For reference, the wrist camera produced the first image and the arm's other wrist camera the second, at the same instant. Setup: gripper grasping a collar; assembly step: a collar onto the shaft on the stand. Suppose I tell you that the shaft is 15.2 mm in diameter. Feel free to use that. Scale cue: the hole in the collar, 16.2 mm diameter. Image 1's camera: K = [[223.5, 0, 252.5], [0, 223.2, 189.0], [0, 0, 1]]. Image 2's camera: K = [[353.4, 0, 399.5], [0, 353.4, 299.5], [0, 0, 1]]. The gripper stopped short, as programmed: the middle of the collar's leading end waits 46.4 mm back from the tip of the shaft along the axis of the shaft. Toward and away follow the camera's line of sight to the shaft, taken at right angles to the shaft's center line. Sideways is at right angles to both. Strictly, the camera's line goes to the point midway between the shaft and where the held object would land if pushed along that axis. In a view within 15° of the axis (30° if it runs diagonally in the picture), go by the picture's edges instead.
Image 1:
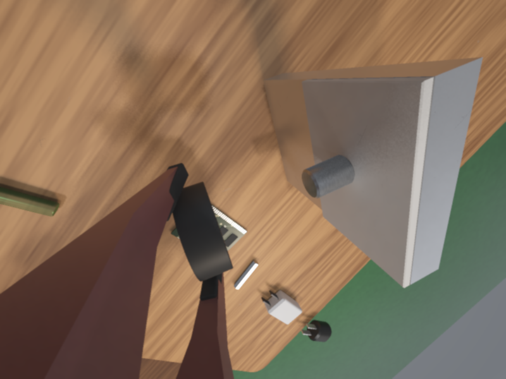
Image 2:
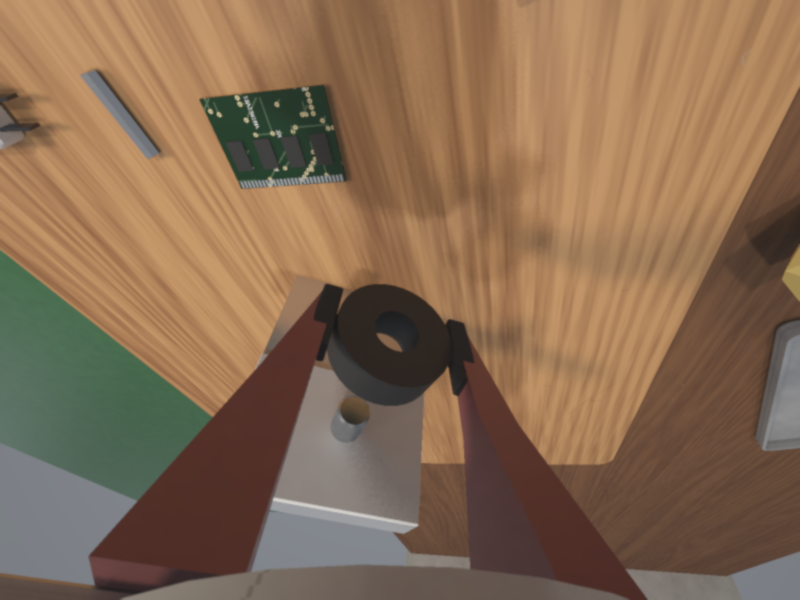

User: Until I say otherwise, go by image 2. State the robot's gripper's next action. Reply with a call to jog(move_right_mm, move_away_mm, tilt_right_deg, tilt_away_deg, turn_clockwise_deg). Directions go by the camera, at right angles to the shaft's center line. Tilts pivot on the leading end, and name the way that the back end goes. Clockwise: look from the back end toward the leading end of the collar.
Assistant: jog(0.8, -1.4, -5, -1, 0)
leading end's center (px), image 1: (218, 224)
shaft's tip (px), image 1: (308, 184)
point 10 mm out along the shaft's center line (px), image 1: (290, 193)
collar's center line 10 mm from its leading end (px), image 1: (196, 231)
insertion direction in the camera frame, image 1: [0.91, -0.39, 0.15]
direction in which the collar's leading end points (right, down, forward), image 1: [0.93, -0.32, 0.19]
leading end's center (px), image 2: (382, 352)
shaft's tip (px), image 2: (354, 410)
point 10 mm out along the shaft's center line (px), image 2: (359, 400)
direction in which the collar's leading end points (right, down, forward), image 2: [-0.39, 0.61, 0.69]
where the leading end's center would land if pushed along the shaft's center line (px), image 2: (354, 407)
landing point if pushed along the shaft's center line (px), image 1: (307, 184)
